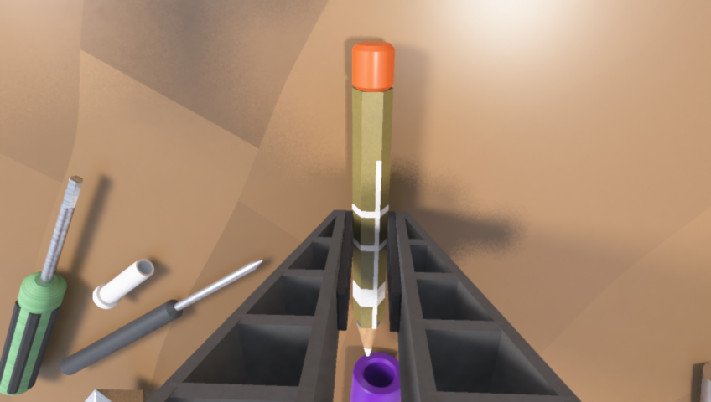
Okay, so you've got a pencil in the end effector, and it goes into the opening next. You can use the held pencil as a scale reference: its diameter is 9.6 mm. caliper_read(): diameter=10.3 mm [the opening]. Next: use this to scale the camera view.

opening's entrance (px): (379, 372)
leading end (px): (367, 354)
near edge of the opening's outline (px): (377, 385)
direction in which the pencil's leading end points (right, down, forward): [0.00, 0.88, 0.48]
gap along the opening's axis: 6.2 mm
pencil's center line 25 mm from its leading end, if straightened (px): (374, 297)
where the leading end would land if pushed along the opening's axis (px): (366, 367)
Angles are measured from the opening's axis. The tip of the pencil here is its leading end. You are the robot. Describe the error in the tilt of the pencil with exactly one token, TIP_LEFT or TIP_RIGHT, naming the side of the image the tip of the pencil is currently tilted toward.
TIP_RIGHT
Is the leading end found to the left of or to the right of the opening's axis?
left
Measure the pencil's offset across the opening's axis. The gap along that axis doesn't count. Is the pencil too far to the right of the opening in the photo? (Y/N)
N
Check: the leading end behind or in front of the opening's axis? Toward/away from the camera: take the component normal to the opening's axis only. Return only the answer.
behind
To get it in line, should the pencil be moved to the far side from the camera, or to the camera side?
To the camera side, 1.1 mm.
